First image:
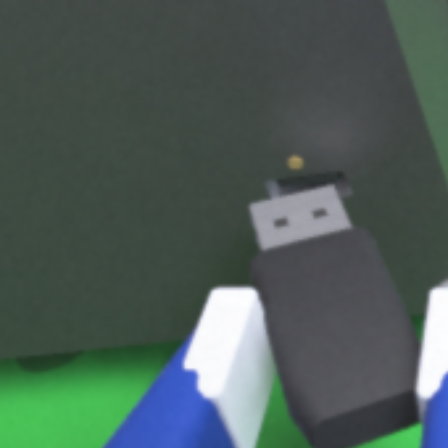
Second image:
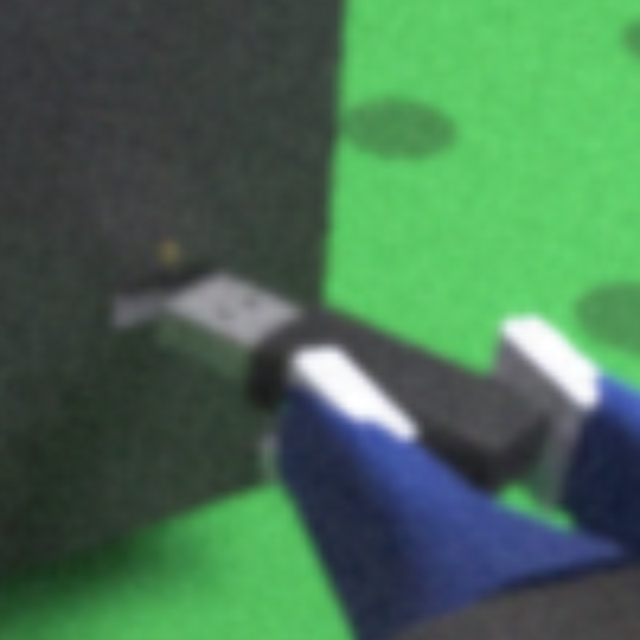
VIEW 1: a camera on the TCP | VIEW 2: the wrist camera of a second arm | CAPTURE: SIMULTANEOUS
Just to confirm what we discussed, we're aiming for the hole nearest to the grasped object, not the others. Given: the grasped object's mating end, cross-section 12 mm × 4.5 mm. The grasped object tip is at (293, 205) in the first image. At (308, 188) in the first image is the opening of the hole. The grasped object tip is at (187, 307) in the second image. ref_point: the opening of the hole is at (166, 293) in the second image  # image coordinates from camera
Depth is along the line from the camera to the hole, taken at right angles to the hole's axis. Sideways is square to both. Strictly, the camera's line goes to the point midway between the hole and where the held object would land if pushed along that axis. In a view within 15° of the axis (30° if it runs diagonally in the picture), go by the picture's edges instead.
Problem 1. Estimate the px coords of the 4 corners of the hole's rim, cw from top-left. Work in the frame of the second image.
(116, 289), (217, 259), (215, 297), (114, 327)
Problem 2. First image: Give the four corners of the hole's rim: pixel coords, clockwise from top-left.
(262, 181), (342, 171), (353, 195), (275, 204)
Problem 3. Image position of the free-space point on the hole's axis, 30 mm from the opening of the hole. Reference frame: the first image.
(254, 354)
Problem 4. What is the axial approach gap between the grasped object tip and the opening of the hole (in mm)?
5.2 mm
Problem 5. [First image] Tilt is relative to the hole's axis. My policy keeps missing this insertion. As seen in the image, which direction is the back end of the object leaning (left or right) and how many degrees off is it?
Right, 23 degrees
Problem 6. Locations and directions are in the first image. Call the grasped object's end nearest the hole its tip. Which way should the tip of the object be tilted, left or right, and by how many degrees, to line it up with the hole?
Right, 23 degrees
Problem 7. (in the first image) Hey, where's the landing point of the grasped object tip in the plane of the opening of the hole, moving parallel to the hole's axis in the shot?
(301, 181)
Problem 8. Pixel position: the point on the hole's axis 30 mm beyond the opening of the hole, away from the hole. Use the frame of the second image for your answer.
(316, 447)
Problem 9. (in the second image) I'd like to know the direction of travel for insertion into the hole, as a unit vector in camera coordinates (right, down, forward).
[-0.41, -0.57, 0.71]
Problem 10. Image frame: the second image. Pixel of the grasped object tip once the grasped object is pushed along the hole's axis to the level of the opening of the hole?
(162, 282)
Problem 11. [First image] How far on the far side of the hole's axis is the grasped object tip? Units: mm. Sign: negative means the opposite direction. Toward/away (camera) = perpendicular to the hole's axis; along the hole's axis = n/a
-1.0
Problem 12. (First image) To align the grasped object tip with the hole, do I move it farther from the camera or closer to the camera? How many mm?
Farther, 1.0 mm
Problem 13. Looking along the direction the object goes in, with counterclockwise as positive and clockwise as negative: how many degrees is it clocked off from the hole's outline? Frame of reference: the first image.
-14°
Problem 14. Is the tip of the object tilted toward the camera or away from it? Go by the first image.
away
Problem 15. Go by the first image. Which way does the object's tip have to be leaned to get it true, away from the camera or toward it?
Toward
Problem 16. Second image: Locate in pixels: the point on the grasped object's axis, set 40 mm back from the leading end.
(519, 458)
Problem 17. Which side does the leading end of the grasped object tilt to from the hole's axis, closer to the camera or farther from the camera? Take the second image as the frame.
Closer
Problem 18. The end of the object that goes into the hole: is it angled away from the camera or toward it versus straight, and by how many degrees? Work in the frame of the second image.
Toward the camera, 18°
